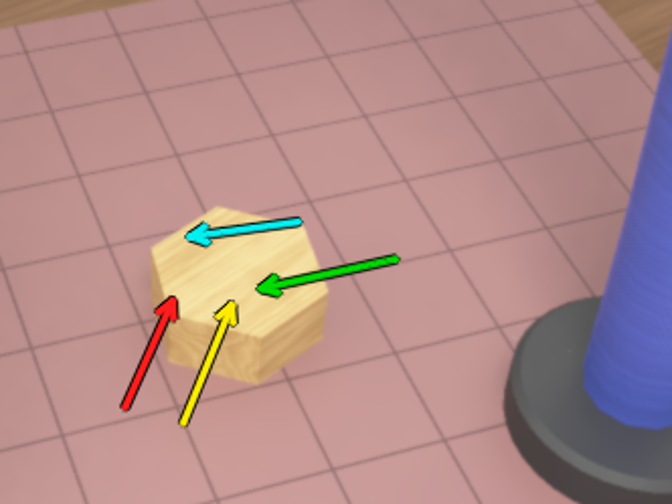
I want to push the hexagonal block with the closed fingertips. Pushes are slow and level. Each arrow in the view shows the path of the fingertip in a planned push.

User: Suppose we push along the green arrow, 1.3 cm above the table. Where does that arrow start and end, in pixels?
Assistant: From (395, 259) to (260, 288)

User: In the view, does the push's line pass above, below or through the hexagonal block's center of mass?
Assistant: Through it

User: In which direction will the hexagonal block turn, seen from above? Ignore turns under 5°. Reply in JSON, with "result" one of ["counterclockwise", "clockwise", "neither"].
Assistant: {"result": "neither"}
